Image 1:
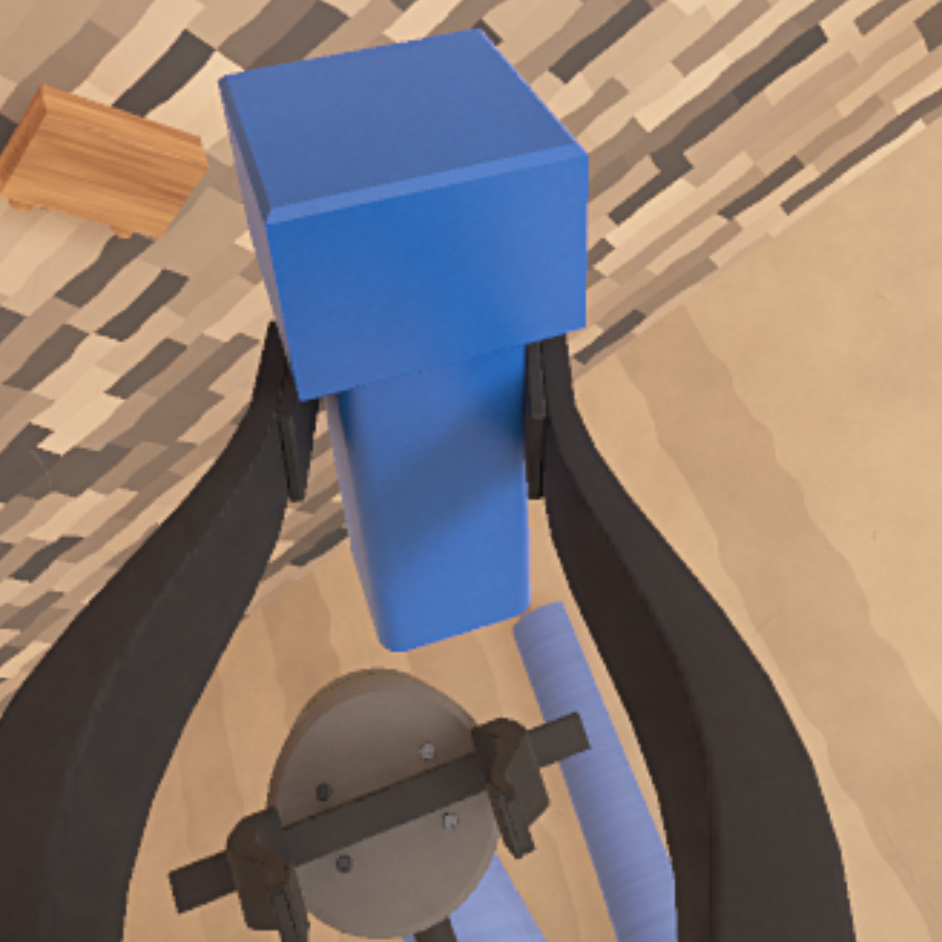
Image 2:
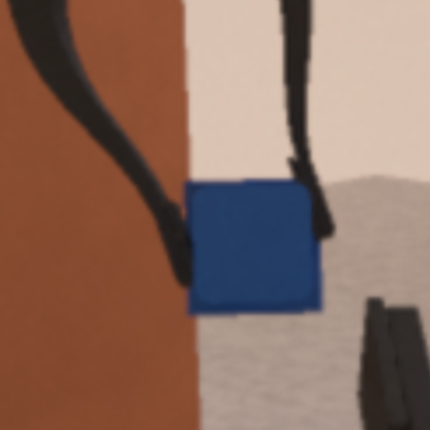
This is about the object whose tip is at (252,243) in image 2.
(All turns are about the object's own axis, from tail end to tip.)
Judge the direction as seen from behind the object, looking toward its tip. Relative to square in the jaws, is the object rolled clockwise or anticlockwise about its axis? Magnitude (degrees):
18° anticlockwise
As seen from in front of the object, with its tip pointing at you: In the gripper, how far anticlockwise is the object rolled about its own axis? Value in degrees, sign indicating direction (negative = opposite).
-18
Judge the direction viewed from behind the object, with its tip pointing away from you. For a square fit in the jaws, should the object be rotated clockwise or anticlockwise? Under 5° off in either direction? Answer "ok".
Clockwise
